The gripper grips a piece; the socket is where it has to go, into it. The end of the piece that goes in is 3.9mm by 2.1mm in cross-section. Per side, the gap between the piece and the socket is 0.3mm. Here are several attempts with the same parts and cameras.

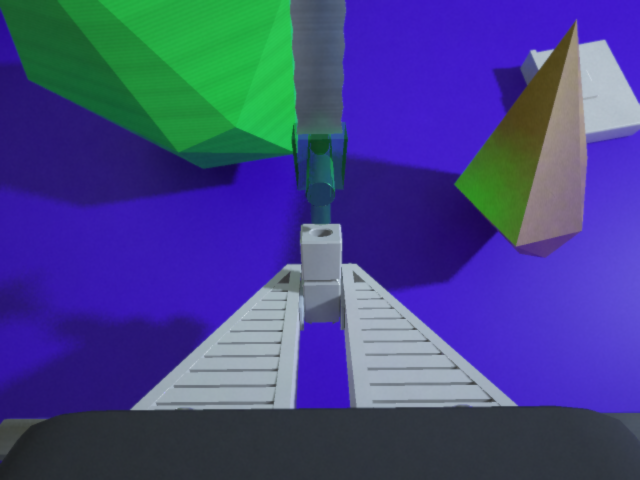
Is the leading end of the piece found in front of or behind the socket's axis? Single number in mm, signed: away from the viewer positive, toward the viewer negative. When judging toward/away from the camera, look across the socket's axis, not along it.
0
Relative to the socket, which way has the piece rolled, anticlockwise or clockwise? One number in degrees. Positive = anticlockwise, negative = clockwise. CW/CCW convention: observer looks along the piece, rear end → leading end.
0
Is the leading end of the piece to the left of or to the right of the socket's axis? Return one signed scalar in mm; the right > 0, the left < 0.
0
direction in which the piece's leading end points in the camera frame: [0.01, 0.78, 0.63]

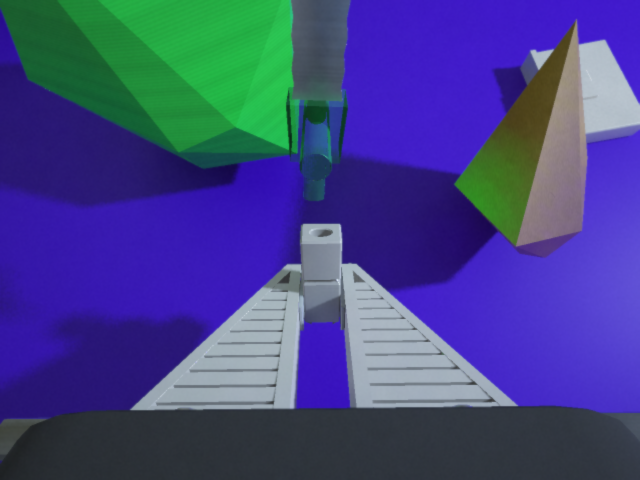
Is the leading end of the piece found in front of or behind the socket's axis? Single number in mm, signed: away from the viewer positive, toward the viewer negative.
-1
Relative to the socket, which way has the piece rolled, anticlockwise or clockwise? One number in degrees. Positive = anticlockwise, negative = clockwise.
0
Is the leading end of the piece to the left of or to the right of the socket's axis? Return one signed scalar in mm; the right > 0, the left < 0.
-1
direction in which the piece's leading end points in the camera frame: [-0.04, 0.74, 0.68]

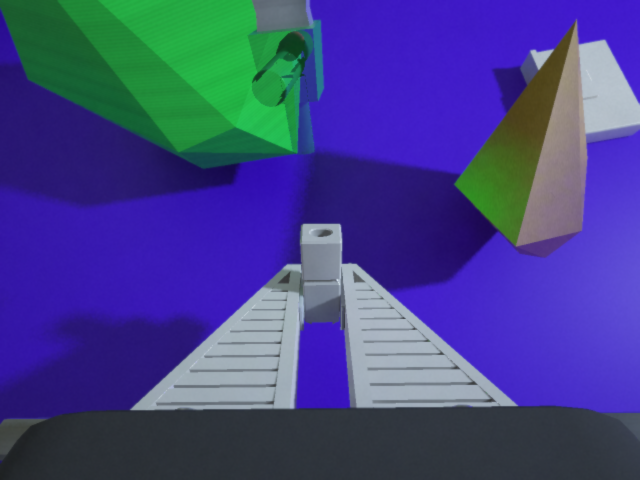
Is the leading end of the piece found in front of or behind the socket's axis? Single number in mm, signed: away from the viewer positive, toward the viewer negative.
0
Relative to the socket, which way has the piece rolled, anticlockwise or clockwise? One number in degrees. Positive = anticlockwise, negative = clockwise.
-9
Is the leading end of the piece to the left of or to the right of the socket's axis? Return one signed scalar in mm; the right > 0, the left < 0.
-3
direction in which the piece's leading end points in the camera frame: [0.11, 0.78, 0.62]

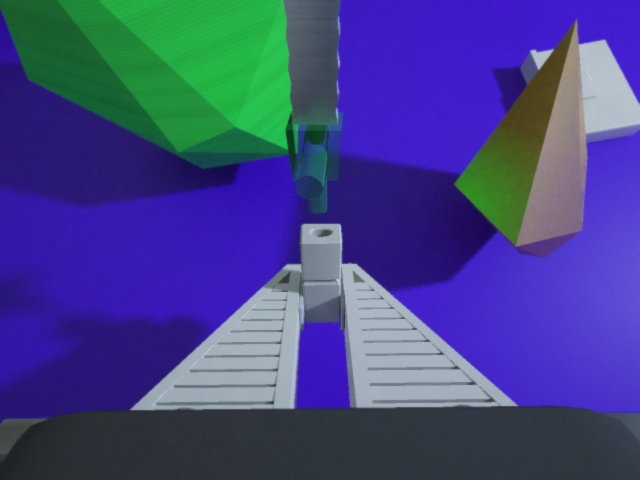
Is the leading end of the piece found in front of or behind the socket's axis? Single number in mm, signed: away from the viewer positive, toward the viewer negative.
2
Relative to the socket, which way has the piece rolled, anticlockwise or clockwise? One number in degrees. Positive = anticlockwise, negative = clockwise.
-5
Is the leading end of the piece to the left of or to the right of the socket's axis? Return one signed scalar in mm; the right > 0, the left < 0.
-1
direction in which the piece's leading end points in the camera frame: [0.01, 0.73, 0.68]

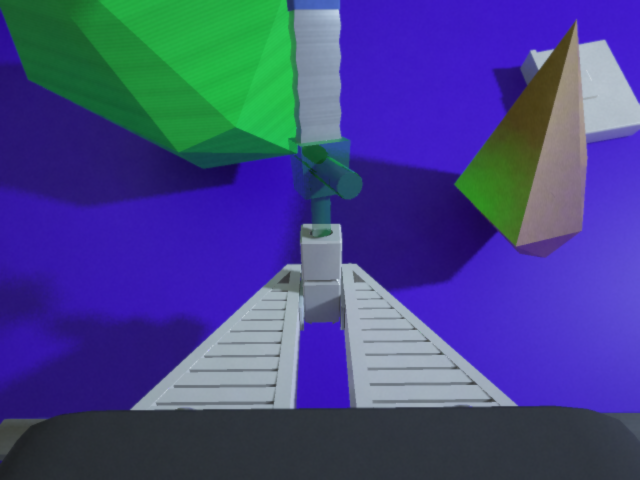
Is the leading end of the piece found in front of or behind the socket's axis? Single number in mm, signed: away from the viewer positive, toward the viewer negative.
-1
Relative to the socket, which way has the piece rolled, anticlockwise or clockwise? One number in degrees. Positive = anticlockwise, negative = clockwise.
21
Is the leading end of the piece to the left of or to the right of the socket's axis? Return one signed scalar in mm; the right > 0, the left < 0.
0
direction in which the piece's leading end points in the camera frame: [0.04, 0.88, 0.47]

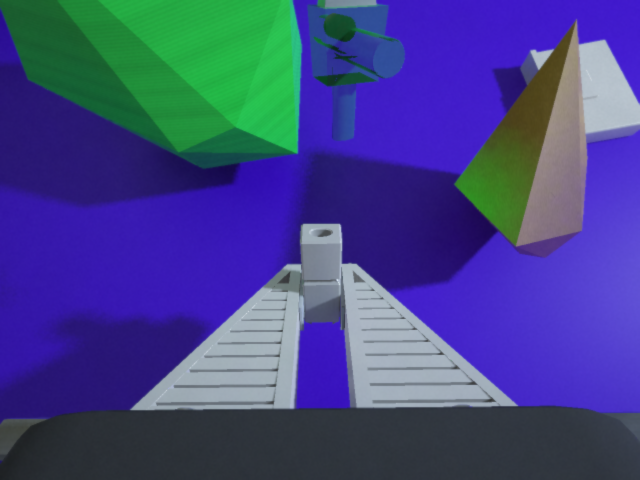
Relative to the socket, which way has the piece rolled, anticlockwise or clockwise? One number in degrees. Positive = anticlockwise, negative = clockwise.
20
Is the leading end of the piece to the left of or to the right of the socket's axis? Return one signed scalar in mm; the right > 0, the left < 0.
4
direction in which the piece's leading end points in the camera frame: [0.01, 0.80, 0.60]

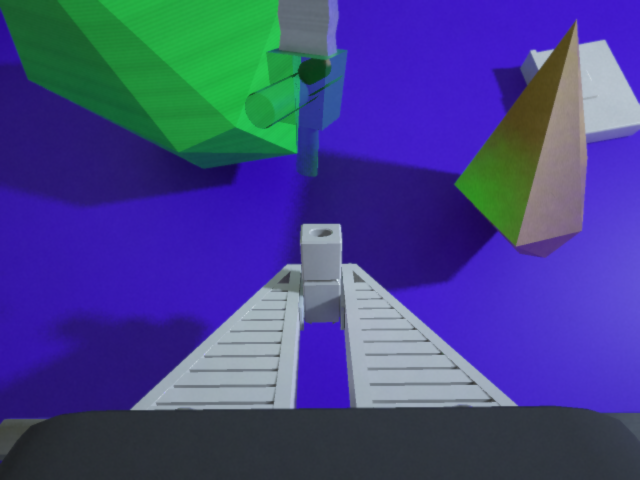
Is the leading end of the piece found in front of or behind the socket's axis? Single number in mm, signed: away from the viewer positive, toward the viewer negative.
-3
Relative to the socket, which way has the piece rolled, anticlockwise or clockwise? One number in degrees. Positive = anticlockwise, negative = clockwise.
-26
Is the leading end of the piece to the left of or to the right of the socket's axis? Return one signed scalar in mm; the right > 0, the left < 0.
-2
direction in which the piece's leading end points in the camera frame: [-0.03, 0.79, 0.62]

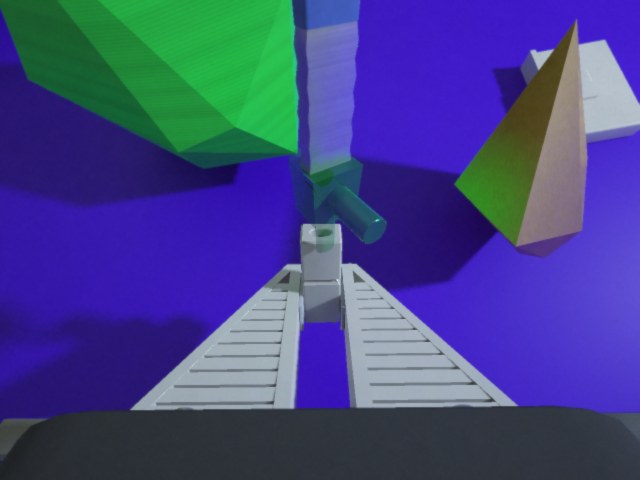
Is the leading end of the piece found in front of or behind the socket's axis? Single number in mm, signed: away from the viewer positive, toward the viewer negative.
-5
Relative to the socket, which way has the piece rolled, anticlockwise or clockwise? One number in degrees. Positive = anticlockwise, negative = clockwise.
32
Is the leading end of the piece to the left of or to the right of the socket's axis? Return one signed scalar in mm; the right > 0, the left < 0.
1
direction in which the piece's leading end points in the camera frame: [0.01, 0.71, 0.70]
